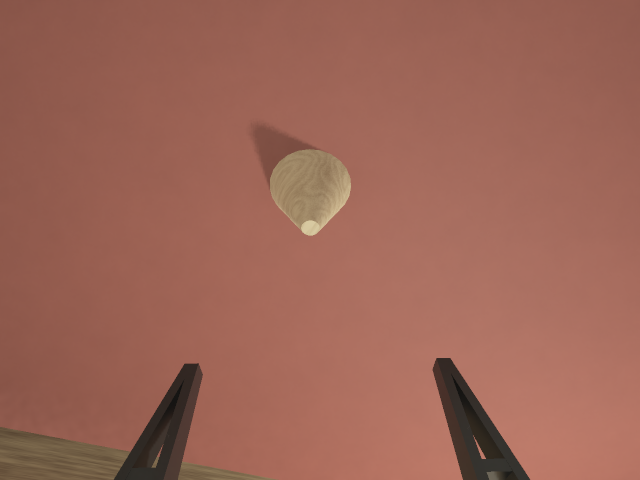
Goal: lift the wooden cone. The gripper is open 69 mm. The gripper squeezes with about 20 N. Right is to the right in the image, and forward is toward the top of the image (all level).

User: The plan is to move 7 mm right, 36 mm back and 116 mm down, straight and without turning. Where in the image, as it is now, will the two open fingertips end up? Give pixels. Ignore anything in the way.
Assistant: [270, 230] and [381, 228]

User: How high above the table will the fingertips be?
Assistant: 14 mm

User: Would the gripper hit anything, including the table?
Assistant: No.
